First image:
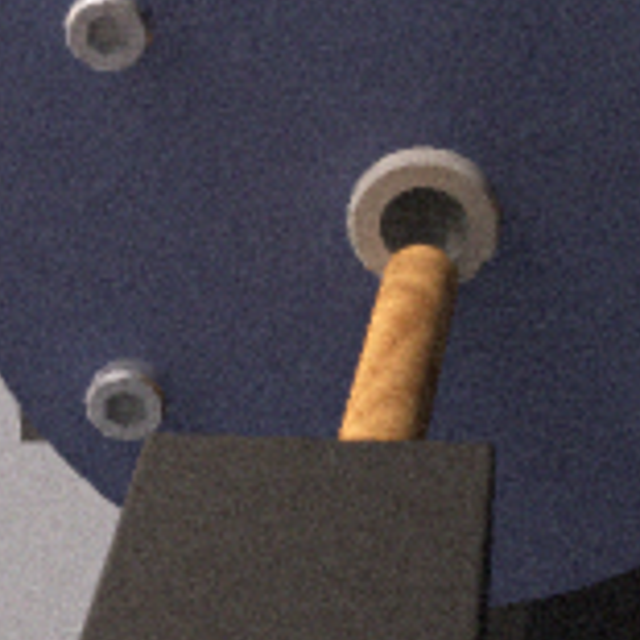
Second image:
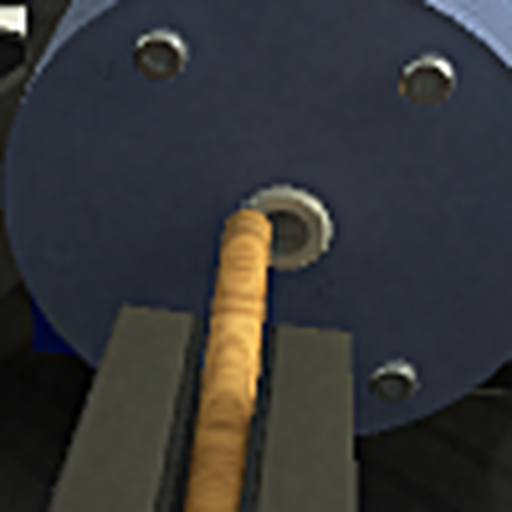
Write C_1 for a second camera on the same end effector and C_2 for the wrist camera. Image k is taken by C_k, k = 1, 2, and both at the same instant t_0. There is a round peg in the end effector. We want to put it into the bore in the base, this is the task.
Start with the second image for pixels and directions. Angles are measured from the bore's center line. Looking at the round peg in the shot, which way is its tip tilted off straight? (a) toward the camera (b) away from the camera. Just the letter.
b
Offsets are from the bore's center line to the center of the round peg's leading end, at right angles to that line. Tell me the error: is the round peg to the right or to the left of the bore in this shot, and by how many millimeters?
To the left, 4 millimeters
